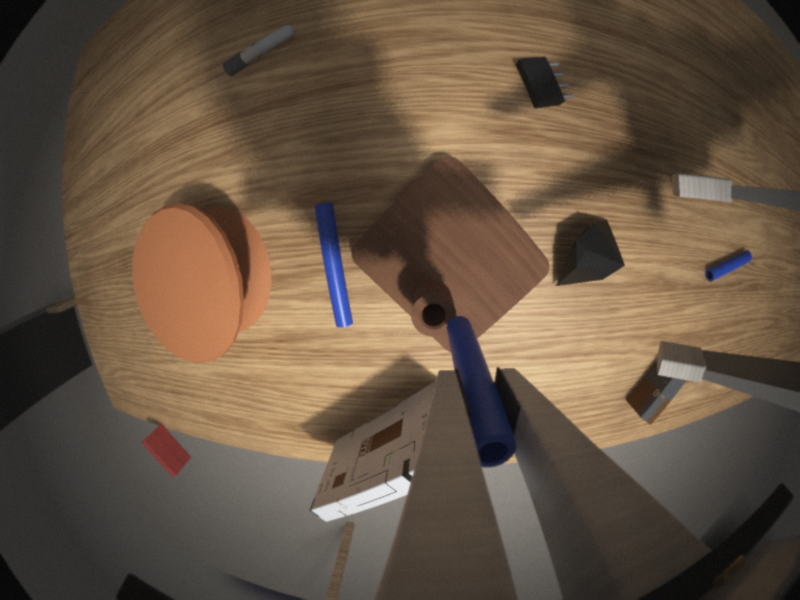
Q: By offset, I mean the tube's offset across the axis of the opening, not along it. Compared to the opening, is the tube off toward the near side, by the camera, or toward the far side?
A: Toward the far side, 4.1 mm.
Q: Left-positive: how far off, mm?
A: -11.0 mm
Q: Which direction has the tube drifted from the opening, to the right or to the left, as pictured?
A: It has drifted to the right.
